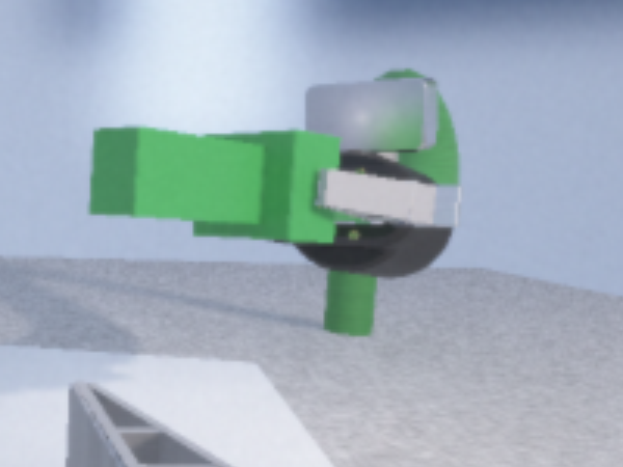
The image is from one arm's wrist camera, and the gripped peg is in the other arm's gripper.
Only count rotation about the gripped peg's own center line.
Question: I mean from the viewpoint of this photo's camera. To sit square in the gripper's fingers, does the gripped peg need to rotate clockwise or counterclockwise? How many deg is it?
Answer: 0°
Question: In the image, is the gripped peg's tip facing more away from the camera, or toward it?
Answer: Toward
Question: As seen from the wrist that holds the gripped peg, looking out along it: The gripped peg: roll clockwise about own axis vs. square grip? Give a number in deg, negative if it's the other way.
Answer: 0
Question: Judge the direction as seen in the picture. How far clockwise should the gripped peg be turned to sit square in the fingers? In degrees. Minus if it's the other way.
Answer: 0
